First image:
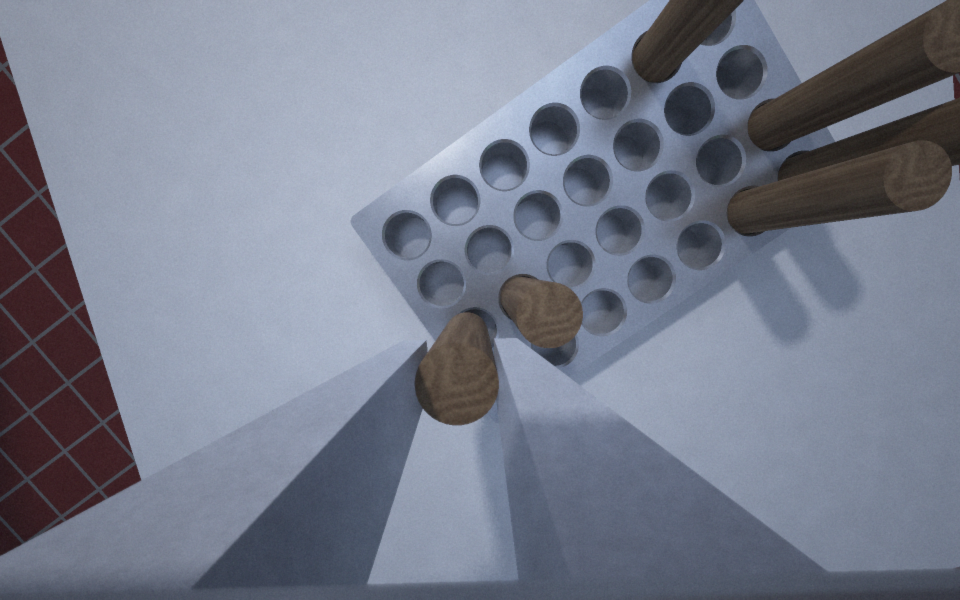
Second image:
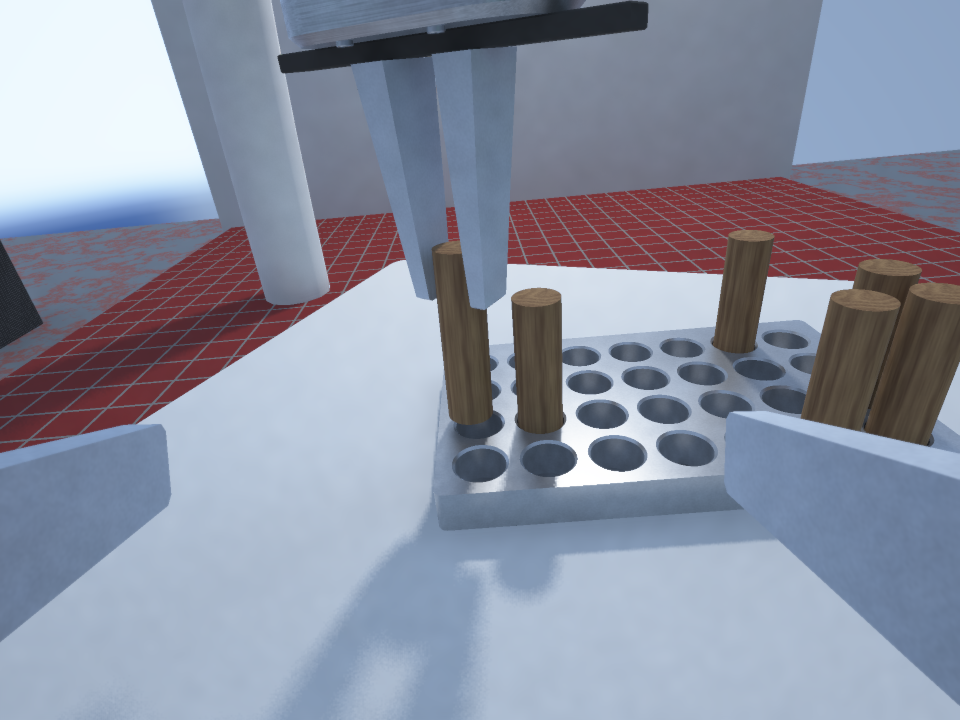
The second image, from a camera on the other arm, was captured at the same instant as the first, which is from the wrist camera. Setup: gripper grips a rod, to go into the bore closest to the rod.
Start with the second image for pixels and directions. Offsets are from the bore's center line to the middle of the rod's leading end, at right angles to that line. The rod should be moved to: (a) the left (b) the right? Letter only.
b

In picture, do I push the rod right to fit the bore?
Yes

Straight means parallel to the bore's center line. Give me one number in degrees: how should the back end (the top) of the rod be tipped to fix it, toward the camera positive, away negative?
+2°

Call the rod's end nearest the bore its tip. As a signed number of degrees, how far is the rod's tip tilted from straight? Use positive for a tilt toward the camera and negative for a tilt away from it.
+2°

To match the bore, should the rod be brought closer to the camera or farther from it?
Closer
